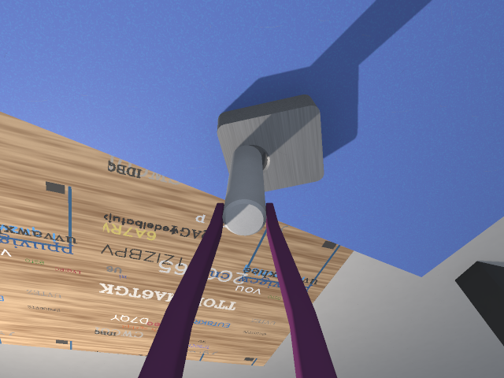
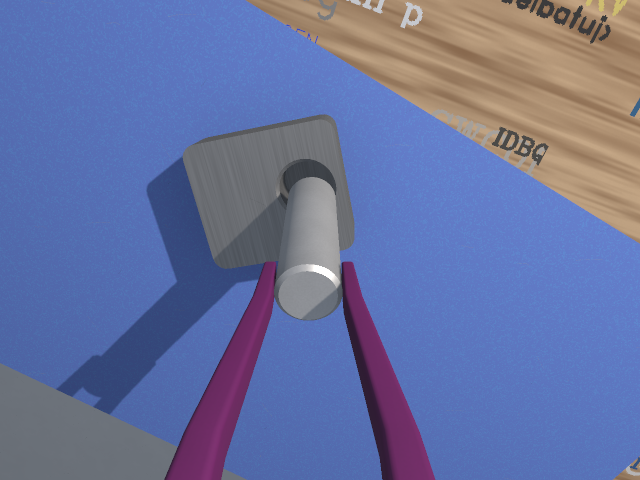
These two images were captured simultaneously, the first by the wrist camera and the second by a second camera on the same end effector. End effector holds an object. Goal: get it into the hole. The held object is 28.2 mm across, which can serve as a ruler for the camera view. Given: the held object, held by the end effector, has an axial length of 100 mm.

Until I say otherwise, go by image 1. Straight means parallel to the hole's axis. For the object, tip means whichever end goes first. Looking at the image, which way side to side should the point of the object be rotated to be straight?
Left
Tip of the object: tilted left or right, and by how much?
Right by 3°
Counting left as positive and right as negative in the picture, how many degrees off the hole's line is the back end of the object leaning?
3°
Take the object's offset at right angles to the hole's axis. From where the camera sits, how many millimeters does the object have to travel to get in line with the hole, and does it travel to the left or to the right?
3.4 mm, to the right
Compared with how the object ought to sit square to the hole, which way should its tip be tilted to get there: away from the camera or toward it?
Toward it
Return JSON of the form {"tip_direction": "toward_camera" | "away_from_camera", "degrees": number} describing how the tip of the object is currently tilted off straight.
{"tip_direction": "away_from_camera", "degrees": 8}
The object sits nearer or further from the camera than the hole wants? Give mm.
Nearer, 5.2 mm.
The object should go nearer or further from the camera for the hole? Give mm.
Further, 5.2 mm.
